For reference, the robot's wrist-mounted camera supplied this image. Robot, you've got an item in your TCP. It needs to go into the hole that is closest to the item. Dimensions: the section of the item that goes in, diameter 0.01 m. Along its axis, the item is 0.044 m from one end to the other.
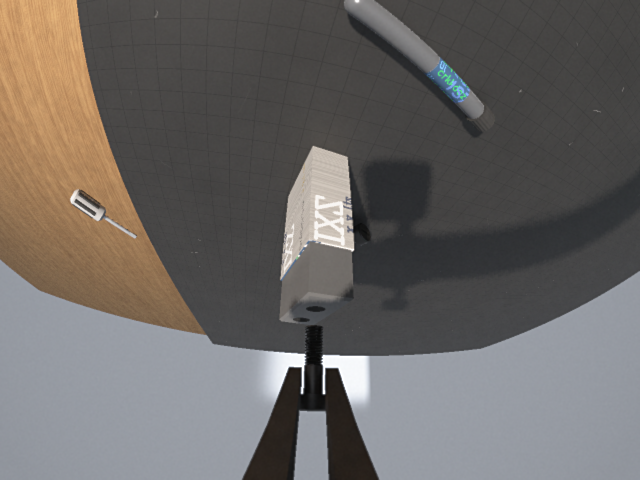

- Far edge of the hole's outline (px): [315, 311]
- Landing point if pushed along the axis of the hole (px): [314, 309]
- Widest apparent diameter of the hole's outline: 20 px
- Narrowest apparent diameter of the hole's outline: 6 px
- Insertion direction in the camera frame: [0.02, -0.83, 0.56]
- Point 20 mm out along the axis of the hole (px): [315, 345]
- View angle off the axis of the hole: 73°
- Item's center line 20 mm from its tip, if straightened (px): [313, 364]
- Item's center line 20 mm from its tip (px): [313, 364]
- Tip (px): [314, 327]
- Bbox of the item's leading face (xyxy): [305, 324, 323, 329]
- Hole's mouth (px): [315, 309]
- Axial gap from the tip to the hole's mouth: 9.7 mm
